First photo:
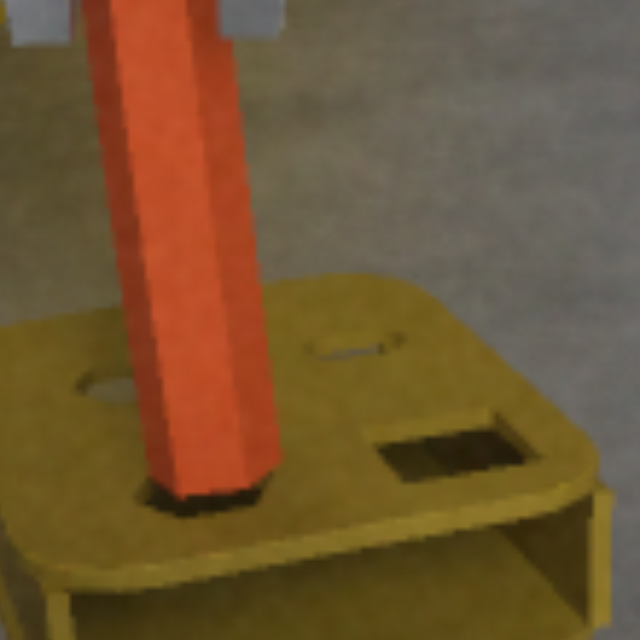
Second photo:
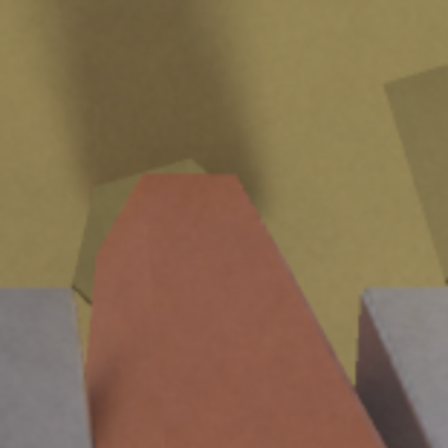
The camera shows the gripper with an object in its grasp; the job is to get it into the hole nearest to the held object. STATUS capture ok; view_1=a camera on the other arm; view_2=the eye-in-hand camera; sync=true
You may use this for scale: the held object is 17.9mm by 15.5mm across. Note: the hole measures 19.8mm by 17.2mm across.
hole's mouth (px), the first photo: (202, 487)
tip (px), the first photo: (215, 469)
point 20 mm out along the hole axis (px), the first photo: (192, 346)
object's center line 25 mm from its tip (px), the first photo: (190, 291)
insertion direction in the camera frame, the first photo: [-0.02, 0.84, 0.54]
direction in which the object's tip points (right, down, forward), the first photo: [0.05, 0.85, 0.53]
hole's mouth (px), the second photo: (168, 258)
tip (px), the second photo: (189, 255)
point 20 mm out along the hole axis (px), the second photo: (188, 300)
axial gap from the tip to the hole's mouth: 2 mm
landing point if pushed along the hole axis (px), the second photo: (187, 251)
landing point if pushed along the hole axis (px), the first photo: (216, 484)

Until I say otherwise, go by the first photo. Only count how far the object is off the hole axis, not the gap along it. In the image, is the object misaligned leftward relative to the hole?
No

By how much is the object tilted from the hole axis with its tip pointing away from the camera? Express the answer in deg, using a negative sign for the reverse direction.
-1

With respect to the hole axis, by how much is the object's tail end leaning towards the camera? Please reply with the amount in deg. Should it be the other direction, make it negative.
-1

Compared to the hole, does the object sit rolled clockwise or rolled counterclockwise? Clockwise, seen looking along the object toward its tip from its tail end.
clockwise

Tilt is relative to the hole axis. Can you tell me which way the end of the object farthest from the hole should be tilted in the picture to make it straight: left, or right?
Right

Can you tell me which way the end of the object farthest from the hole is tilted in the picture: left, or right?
Left
